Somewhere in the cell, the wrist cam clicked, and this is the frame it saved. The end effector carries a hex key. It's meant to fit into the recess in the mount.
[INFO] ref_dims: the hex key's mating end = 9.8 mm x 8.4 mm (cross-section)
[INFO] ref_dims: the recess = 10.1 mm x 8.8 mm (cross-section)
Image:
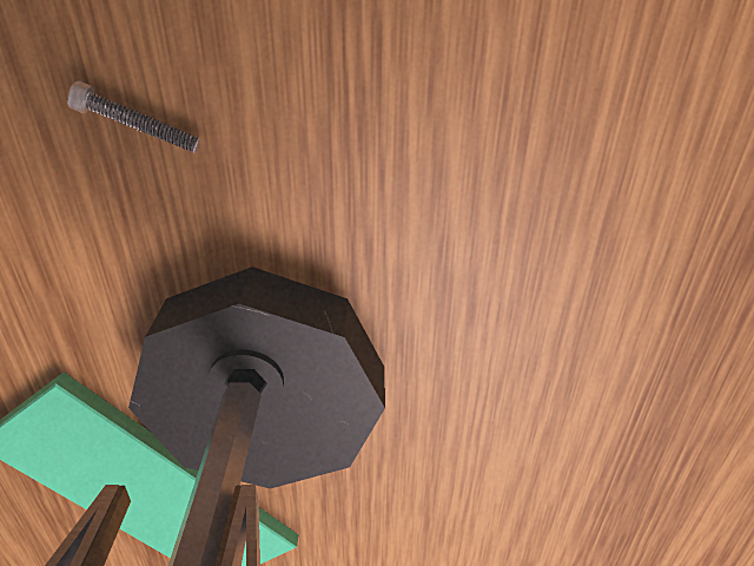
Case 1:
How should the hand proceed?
It's lined up and straight, so guide it straight in.
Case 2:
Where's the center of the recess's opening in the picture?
[245, 383]
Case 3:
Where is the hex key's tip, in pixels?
[242, 393]
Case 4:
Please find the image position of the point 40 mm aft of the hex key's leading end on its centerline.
[201, 540]
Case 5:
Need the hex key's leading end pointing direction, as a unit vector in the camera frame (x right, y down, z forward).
[0.00, -0.55, 0.84]
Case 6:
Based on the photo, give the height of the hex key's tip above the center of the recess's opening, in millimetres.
4 mm
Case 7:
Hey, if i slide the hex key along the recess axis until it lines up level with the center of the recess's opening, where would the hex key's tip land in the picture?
[245, 382]
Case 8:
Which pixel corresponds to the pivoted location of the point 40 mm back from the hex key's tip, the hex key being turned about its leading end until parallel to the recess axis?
[200, 541]
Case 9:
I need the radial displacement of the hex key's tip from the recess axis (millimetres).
0 mm
